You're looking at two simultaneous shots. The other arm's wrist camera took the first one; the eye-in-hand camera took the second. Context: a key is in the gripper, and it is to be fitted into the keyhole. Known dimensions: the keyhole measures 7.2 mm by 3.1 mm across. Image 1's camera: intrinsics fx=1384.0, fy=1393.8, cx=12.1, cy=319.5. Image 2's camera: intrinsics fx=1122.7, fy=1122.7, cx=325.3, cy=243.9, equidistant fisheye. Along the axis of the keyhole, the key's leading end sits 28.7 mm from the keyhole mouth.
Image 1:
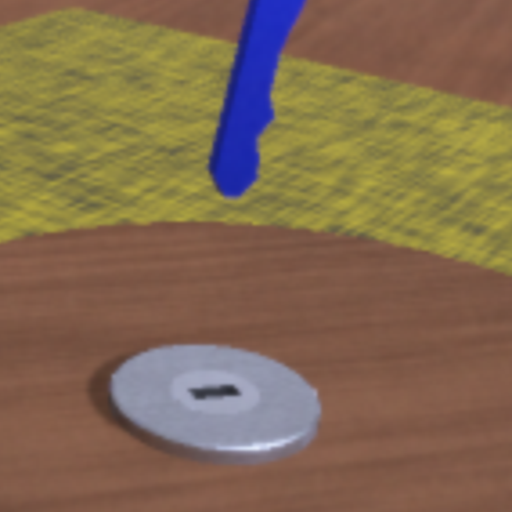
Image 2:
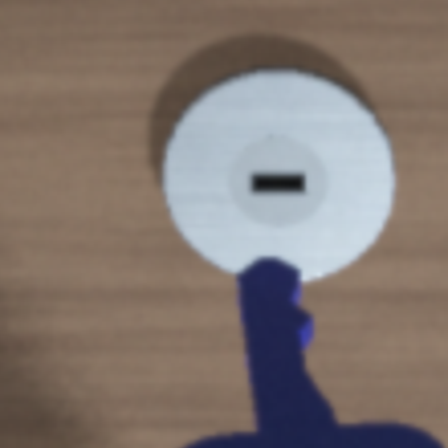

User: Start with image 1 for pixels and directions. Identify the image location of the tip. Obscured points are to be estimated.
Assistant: x=227, y=194
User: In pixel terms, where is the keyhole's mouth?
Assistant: x=214, y=392
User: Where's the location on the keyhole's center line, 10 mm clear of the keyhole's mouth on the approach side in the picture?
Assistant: x=222, y=329
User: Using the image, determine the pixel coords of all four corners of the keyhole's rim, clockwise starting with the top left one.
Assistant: x=187, y=389, x=233, y=384, x=242, y=394, x=195, y=399
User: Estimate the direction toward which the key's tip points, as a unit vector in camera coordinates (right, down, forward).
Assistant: [-0.18, 0.89, 0.41]
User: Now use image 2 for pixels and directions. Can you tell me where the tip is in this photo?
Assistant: x=267, y=267
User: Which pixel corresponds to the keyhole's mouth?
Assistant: x=278, y=182
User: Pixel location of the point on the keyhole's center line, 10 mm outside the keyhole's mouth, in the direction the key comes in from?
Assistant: x=274, y=218
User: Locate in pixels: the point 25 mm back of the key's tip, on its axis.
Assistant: x=294, y=413
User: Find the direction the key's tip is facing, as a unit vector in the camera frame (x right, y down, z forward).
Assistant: [-0.14, -0.48, 0.87]
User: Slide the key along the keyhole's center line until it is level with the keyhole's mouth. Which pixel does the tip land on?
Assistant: x=278, y=156
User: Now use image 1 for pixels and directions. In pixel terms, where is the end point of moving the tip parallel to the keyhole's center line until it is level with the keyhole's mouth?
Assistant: x=205, y=379
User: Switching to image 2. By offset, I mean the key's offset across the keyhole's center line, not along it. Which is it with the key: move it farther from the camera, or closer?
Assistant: Move it farther from the camera, 4 mm.
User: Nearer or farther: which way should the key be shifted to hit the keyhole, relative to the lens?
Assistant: Farther
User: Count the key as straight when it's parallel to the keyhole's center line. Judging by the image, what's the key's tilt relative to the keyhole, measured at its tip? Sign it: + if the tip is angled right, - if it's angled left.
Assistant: -8°
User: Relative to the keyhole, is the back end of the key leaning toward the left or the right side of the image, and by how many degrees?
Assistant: Toward the right side, 8 degrees
